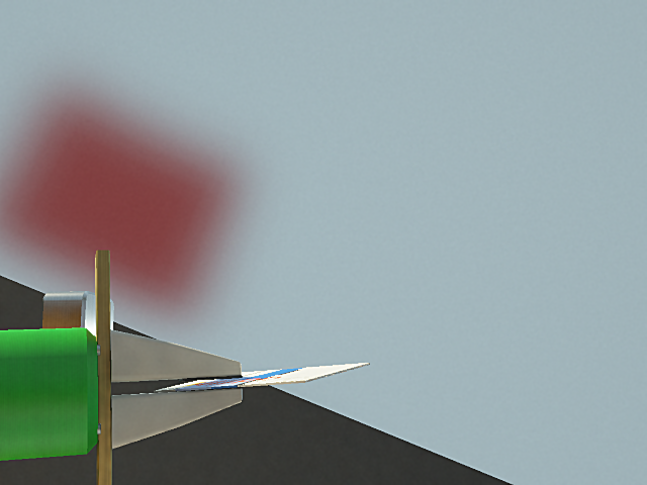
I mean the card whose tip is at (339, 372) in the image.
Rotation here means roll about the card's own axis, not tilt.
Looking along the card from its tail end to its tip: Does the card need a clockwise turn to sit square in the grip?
No
